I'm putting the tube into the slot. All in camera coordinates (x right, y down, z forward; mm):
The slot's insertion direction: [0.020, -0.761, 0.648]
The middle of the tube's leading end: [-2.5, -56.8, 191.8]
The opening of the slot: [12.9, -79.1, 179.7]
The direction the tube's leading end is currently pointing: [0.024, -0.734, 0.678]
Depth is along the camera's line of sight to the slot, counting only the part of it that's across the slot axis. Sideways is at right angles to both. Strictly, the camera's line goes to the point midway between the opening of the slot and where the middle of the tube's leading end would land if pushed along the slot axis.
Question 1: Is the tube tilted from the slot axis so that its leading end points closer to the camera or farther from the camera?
Farther
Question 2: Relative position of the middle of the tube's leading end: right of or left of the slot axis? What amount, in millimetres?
Left, 15.6 mm
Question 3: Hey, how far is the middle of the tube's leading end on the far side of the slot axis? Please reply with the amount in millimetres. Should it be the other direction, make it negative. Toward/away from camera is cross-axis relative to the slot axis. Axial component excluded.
23.4
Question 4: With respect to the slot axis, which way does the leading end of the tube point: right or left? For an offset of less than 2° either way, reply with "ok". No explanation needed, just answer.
ok
